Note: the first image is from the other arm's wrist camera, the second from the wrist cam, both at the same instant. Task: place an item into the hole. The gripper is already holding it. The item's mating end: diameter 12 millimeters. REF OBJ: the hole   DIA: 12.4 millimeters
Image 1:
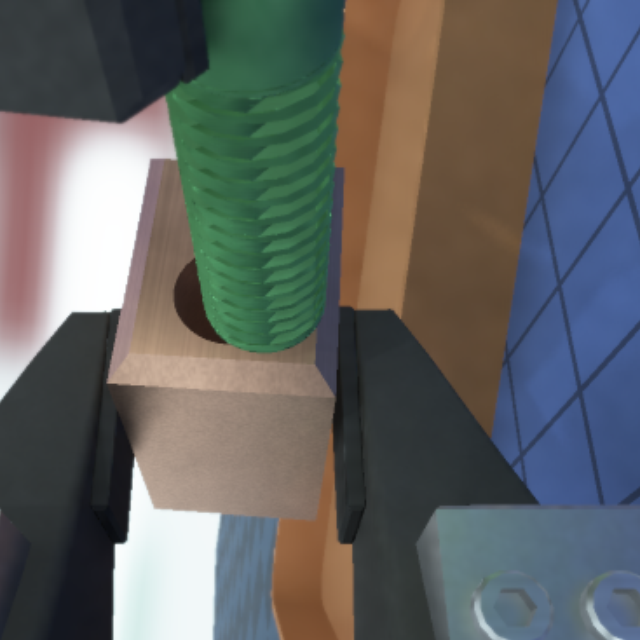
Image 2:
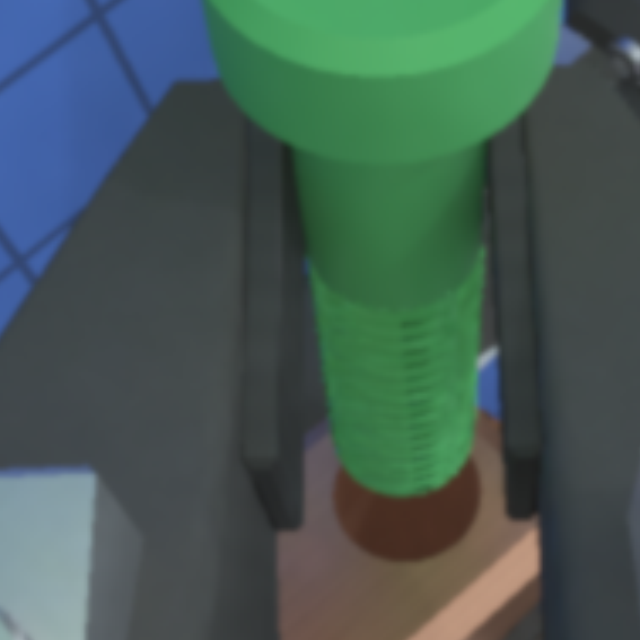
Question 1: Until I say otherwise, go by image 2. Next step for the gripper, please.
Swing the item's back end 2.2 degrees to the left, pivoting on its tip. Shift the item 4 mm toward the viewer. Then slide it straight in.
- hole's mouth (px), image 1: (234, 293)
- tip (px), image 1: (265, 303)
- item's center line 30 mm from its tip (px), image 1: (249, 29)
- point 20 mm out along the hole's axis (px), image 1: (224, 139)
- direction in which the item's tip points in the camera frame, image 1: [0.05, 0.43, 0.90]
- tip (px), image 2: (403, 433)
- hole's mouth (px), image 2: (407, 491)
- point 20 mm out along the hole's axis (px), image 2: (391, 380)
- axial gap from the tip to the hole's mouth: 2 mm
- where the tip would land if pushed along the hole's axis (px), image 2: (404, 444)
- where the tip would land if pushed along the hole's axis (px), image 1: (265, 317)
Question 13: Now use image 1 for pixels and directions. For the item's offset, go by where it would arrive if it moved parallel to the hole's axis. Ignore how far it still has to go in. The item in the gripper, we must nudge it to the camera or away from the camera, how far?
Away from the camera, 3 mm.
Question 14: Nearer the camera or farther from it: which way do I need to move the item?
Farther from it.
